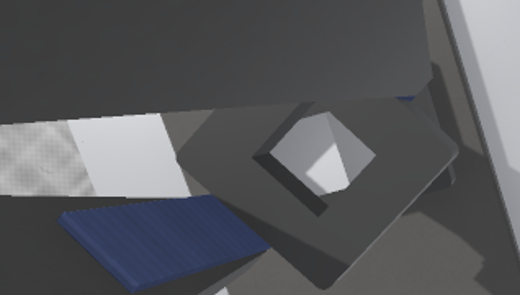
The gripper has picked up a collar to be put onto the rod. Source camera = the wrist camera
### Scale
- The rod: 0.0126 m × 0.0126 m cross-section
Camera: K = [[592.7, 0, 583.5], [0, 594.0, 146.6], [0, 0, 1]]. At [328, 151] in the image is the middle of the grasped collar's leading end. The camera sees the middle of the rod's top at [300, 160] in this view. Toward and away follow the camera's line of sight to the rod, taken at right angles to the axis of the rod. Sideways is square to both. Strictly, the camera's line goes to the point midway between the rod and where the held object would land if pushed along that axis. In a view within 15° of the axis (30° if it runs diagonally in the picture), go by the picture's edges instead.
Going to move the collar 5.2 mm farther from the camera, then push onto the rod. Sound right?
Not yet. Swing the collar's tail end 2.0° closer to the camera, pivoting on its leading end. Roll it 30.5° clockwise, as seen from its tail end. Then make that move, and slide it straight on.

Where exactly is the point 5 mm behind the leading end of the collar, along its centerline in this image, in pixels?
[314, 156]

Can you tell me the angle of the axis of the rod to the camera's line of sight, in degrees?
25.0

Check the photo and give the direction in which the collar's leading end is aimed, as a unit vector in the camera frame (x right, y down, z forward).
[0.00, -0.13, 0.99]

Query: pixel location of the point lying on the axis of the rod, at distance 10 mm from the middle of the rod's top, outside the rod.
[270, 171]

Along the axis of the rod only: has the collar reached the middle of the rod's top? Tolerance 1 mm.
yes

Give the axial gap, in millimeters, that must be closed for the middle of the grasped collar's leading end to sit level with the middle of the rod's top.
1.0 mm

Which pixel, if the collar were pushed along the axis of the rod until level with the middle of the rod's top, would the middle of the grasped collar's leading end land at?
[330, 150]

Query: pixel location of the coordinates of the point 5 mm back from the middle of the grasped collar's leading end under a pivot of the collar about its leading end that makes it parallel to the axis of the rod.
[315, 156]

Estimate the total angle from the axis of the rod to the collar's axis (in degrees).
2.4
